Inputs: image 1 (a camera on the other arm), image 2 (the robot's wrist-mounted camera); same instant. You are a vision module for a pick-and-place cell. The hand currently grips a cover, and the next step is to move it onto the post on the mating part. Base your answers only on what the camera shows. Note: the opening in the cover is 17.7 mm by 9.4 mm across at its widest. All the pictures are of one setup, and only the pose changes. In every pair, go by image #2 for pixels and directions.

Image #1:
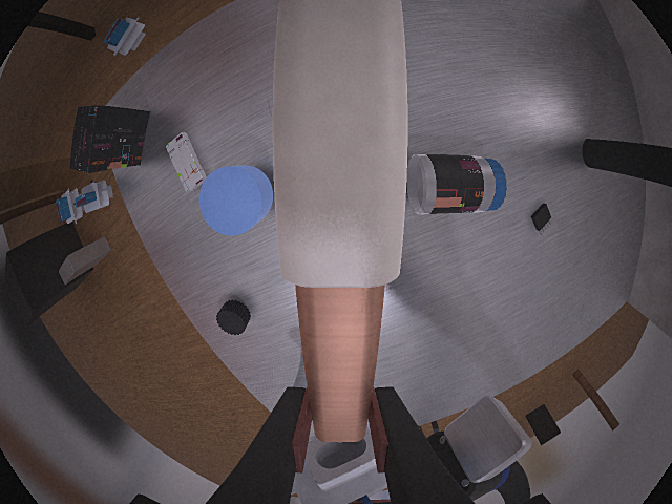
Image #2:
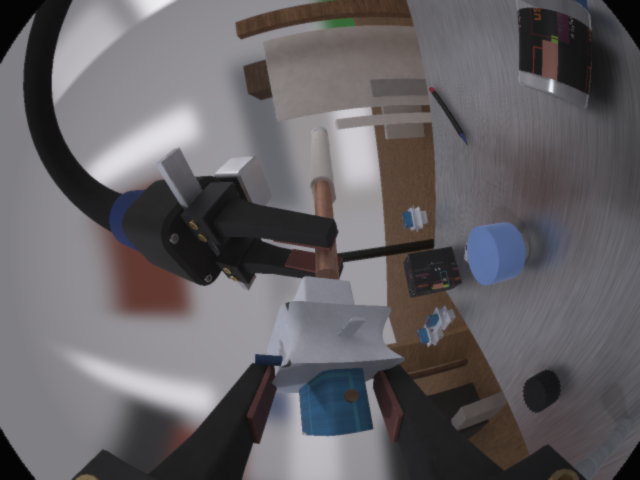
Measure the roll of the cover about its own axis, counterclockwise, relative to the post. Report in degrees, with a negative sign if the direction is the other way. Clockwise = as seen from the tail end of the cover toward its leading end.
-27

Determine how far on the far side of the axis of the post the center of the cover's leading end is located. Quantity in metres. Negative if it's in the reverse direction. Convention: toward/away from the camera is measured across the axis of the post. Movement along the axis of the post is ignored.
+0.0002
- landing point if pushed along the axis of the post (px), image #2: (316, 281)

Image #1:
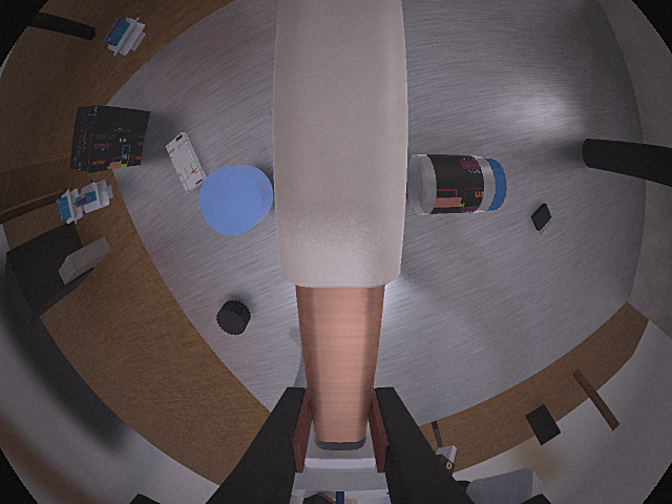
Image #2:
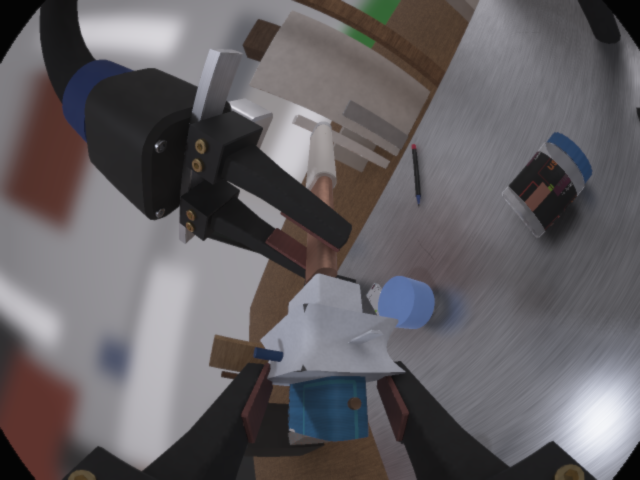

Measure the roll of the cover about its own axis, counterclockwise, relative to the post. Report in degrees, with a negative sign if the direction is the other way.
0

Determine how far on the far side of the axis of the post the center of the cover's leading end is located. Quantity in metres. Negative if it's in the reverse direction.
+0.0003
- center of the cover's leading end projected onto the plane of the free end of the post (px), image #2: (321, 279)
